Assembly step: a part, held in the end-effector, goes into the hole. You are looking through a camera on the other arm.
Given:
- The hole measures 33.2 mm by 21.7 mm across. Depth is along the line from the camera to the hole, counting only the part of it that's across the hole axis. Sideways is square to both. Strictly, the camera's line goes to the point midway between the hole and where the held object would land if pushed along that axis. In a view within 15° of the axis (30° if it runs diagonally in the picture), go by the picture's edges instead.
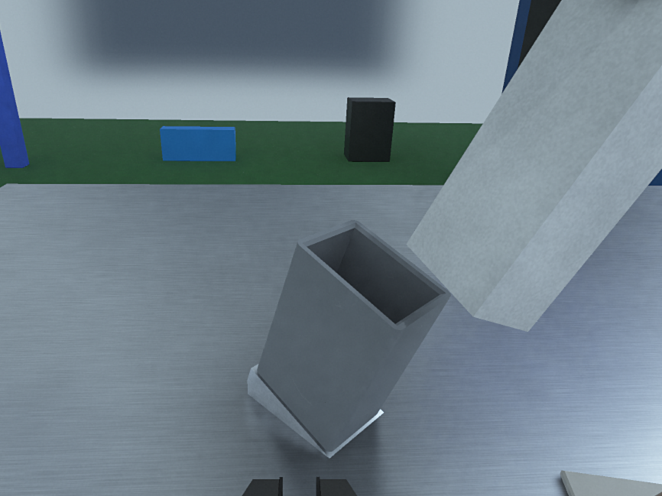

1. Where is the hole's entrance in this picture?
(373, 268)
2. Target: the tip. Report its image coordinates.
(462, 285)
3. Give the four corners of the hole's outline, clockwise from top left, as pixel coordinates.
(307, 244), (355, 225), (441, 292), (396, 321)
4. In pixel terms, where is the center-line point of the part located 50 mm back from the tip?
(604, 88)
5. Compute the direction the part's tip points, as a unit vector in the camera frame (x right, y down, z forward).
[-0.44, 0.82, 0.37]
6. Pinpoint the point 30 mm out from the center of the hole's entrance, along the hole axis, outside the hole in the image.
(416, 176)
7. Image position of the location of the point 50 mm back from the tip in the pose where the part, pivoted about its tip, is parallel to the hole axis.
(591, 82)
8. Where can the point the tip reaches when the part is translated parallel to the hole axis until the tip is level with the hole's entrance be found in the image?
(439, 322)
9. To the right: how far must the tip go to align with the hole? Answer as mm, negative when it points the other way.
-22
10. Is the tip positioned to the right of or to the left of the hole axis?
Right
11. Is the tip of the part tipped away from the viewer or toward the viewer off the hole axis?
Toward
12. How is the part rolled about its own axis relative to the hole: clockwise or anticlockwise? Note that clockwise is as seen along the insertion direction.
Clockwise
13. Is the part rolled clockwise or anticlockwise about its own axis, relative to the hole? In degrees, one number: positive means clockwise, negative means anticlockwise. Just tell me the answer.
29
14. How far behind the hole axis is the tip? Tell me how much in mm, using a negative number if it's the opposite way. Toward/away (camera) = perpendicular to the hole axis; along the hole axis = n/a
-8
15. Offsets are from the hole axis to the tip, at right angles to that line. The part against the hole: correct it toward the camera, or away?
away
